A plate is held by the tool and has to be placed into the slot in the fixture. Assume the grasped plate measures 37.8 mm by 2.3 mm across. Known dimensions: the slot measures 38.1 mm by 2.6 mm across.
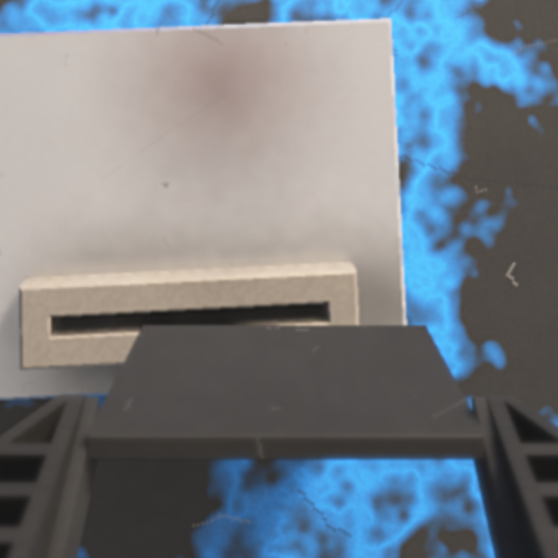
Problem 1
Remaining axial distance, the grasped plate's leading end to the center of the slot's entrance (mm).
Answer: Unclear from nearly end-on: probably 0 to 14 mm. A side view would settle it.
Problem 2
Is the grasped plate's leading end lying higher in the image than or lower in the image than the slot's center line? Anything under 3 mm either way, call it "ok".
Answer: ok
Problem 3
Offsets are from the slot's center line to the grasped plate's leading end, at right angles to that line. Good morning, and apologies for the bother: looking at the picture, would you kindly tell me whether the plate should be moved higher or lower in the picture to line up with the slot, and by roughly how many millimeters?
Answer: Higher, by 0.9 mm
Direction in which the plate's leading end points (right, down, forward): [0.00, 0.08, 1.00]
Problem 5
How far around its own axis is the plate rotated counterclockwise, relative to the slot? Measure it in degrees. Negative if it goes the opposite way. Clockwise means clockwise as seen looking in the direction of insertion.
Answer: -2
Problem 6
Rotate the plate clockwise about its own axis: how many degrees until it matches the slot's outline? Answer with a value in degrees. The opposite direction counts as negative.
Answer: -2
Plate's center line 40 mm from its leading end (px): [285, 422]
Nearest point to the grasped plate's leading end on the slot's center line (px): [189, 327]
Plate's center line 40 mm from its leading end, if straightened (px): [304, 414]
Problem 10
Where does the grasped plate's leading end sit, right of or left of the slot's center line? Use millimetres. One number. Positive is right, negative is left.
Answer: 12.7
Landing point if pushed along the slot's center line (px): [282, 325]
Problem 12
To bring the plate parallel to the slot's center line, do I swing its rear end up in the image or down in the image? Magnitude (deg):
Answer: Up, 1°
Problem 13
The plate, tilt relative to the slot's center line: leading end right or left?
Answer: Right
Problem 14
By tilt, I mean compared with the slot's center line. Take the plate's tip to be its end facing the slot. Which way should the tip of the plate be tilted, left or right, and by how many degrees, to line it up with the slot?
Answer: Left, 3 degrees
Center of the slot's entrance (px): [190, 319]
